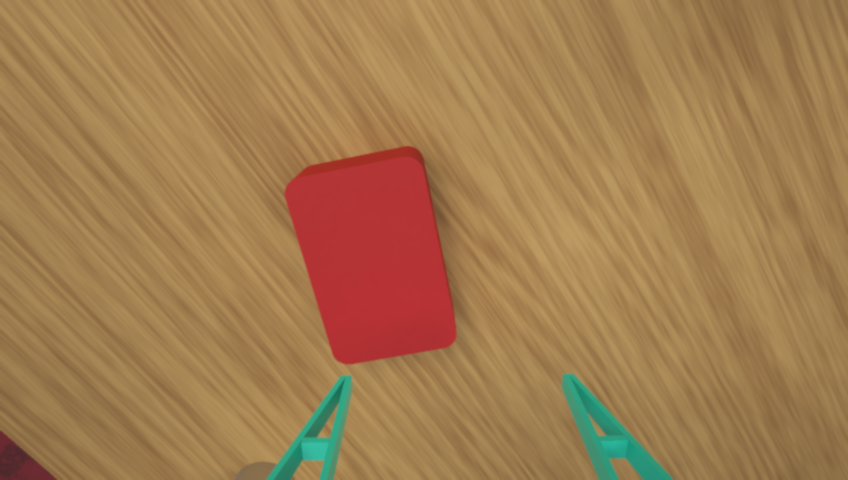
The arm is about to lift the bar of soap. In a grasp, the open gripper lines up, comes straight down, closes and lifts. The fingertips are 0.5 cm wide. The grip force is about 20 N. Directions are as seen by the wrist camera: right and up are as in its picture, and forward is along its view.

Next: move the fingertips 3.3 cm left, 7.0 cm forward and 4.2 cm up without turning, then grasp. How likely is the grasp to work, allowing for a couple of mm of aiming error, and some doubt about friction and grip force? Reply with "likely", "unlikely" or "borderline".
likely
